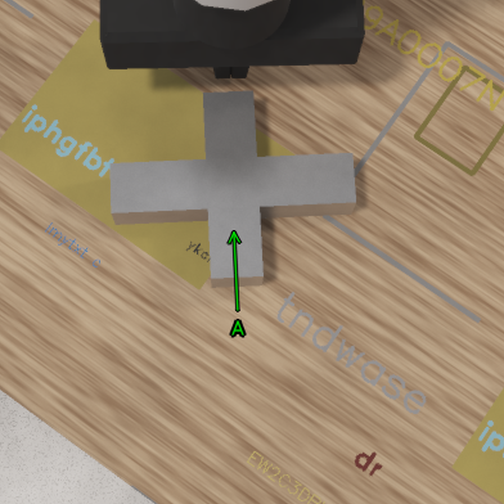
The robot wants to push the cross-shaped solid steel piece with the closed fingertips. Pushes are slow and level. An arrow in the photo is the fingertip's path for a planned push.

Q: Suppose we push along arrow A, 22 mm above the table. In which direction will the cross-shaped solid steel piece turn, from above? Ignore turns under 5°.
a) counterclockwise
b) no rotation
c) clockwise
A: b
